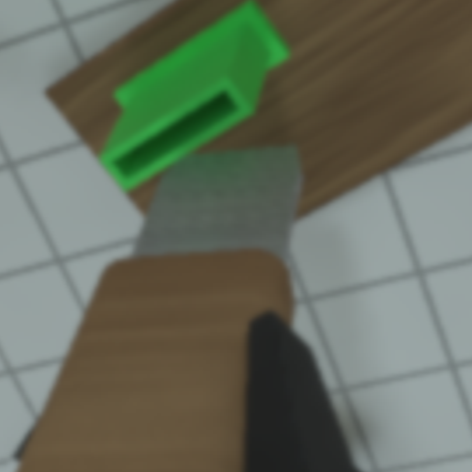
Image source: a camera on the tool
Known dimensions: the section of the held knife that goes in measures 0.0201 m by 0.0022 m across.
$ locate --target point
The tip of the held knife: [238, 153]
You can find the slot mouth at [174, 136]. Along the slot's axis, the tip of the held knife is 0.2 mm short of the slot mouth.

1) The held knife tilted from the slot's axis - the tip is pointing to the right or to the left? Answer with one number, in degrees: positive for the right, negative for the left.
0

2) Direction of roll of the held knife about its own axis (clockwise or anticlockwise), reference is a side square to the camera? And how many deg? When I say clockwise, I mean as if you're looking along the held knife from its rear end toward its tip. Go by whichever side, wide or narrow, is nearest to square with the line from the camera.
anticlockwise, 24°

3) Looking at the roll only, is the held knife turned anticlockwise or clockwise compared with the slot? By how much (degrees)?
clockwise, 27°

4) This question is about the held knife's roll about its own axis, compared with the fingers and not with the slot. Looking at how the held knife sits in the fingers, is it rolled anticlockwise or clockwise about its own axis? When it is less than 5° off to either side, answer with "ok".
clockwise

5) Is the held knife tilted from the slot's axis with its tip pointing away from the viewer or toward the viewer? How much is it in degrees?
0°
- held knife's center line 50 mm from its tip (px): [181, 345]
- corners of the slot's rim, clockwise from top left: [110, 161], [224, 89], [240, 109], [126, 180]
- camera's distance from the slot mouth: 18.3 cm
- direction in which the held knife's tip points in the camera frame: [0.19, -0.52, 0.83]
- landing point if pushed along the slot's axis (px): [238, 153]
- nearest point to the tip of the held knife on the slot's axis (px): [173, 136]
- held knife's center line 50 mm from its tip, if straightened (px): [180, 344]
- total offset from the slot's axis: 9.9 mm
